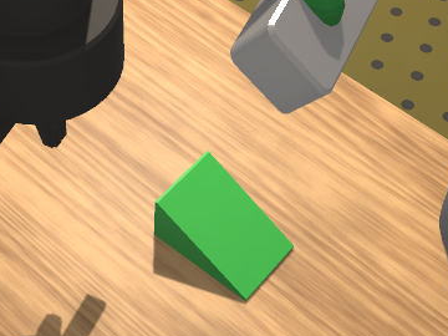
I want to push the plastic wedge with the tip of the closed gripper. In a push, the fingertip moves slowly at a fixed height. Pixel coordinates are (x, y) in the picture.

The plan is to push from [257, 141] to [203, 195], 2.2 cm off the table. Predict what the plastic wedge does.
It slides, and turns counterclockwise by about 25° (seen from above).
